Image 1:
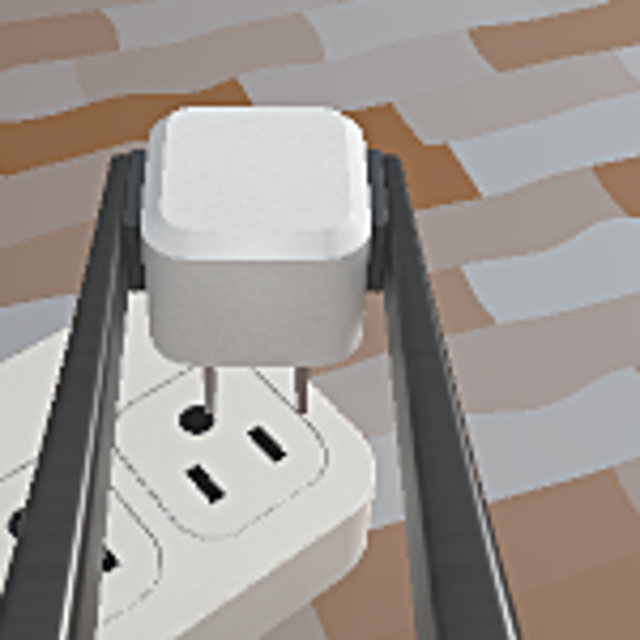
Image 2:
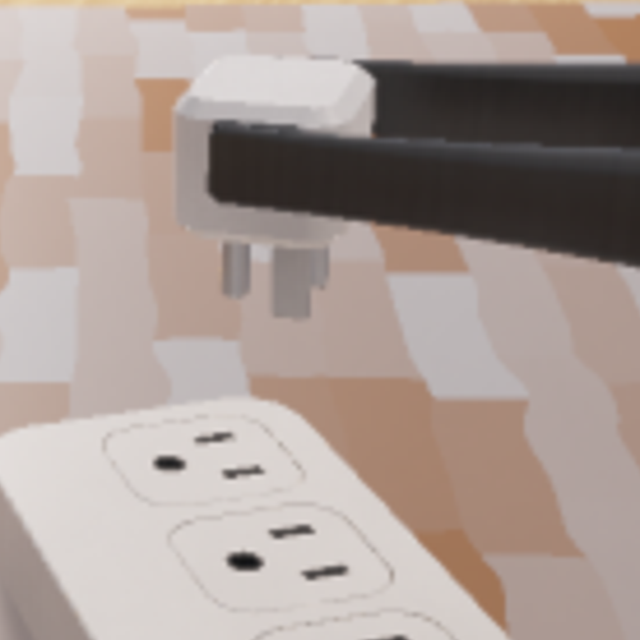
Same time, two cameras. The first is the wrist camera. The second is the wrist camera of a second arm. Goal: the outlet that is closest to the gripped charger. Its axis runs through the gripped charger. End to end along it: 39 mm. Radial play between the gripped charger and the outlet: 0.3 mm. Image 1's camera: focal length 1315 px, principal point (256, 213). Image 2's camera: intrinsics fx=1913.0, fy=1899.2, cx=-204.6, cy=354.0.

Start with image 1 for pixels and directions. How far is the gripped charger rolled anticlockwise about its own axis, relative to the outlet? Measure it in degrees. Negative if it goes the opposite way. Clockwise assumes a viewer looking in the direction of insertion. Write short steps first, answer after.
Across its tip, its midline runs from (206, 370) to (305, 370)
Matched to the outlet, that would run from (216, 394) to (294, 347)
So it's rolled about 38° clockwise
Answer: -38
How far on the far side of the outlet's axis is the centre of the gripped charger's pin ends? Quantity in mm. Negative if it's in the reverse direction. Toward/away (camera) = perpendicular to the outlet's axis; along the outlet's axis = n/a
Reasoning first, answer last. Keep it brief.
Image 1: tip at (256, 370), outlet at (217, 442)
Image 2: tip at (269, 298), outlet at (200, 458)
Let g be the gap along the axis, d the offset away from image 1's camera, and s the offset to the right in image 1
s ≈ 5.8 mm
In image 1 it looks 10.2 mm out along the axis: 0.57 g + 0.82 d - 0.02 s = 10.2
In image 2 it looks 28.3 mm out along the axis: 0.87 g + 0.12 d + 0.48 s = 28.3
Solving: g = 30.5 mm, d = -8.6 mm
Answer: -8.6
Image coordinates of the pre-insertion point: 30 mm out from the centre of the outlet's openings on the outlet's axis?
(216, 325)
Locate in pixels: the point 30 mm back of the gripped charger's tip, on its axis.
(256, 219)
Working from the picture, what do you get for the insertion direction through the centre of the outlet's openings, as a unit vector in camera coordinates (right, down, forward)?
[-0.01, 0.71, 0.71]
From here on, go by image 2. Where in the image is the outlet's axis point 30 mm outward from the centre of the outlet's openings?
(209, 307)
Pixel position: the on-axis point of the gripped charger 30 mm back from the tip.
(273, 134)
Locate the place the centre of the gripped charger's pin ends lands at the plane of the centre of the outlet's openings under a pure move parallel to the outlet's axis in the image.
(258, 452)
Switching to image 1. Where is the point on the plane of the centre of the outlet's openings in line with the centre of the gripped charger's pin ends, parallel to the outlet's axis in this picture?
(253, 488)
